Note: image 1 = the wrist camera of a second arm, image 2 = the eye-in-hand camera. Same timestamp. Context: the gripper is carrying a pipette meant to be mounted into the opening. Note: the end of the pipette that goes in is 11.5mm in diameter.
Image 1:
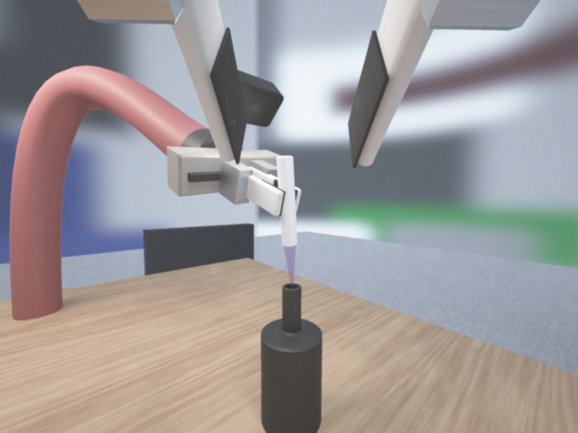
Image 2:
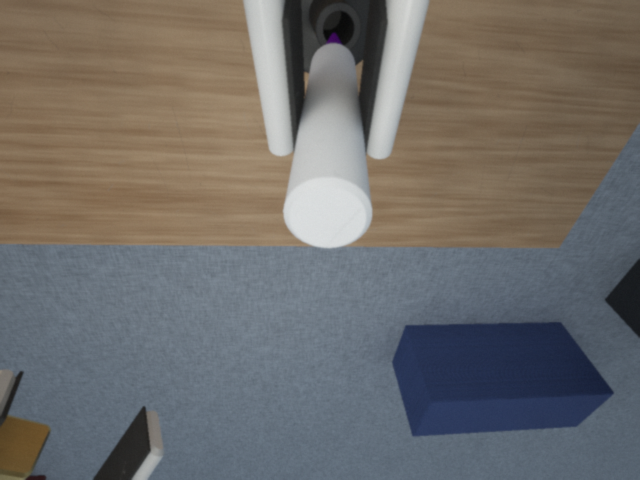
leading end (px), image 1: (292, 285)
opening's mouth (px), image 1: (291, 286)
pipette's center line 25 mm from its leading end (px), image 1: (290, 261)
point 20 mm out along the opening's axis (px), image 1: (291, 265)
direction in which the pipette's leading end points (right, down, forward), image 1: [0.05, 0.98, 0.18]
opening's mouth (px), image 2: (338, 29)
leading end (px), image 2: (334, 36)
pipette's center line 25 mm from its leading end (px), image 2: (333, 53)
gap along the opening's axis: 1.5 mm
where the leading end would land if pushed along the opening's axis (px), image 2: (333, 35)
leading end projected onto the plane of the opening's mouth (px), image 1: (292, 287)
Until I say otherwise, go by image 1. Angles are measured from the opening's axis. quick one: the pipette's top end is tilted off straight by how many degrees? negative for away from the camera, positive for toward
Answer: +7.1°
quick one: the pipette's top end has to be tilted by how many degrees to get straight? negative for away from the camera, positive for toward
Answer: -7.1°
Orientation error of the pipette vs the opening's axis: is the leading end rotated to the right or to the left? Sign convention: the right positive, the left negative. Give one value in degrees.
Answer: 3.3
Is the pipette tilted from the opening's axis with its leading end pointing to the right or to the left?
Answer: right
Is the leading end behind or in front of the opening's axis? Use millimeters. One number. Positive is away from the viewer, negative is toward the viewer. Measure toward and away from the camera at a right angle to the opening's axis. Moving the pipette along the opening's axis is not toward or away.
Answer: -3.0
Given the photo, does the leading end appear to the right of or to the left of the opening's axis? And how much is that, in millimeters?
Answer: 0.2 mm right
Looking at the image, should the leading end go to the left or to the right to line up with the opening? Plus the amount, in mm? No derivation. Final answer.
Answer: 0.2 mm left
